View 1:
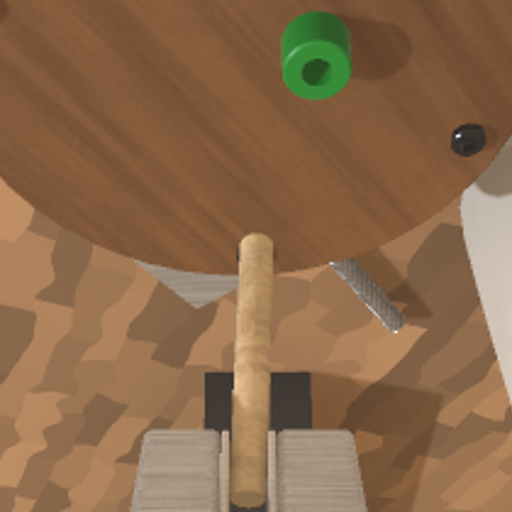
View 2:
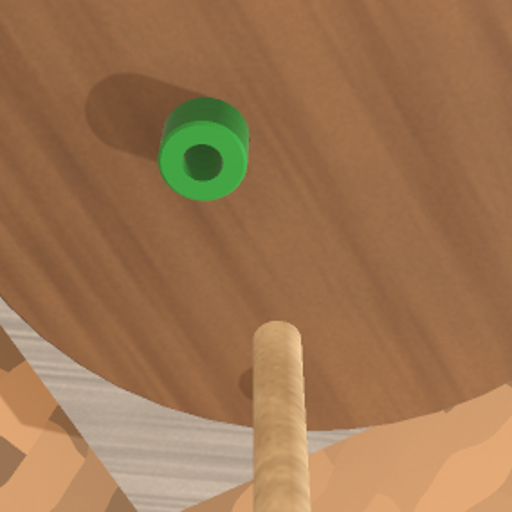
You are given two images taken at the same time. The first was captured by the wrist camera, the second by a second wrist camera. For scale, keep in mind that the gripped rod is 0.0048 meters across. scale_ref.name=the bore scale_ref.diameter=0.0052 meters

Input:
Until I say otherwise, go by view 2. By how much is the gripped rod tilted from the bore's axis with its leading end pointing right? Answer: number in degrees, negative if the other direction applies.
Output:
-2

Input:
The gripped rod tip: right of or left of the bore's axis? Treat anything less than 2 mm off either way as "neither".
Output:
right

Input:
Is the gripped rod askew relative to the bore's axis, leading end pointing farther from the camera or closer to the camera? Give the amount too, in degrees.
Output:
1 degree closer
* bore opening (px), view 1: (317, 72)
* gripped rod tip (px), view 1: (257, 244)
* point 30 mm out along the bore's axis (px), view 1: (323, 213)
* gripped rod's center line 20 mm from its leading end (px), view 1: (252, 357)
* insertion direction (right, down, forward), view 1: [0.00, -0.88, 0.47]
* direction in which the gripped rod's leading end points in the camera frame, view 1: [0.03, -0.88, 0.48]
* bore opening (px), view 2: (202, 162)
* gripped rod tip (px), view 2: (277, 339)
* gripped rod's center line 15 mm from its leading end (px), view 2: (280, 442)
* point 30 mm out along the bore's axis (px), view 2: (183, 297)
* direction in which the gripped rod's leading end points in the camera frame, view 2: [-0.03, -0.38, 0.92]
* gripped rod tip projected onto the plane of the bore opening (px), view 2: (280, 171)
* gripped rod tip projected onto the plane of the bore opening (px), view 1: (256, 74)
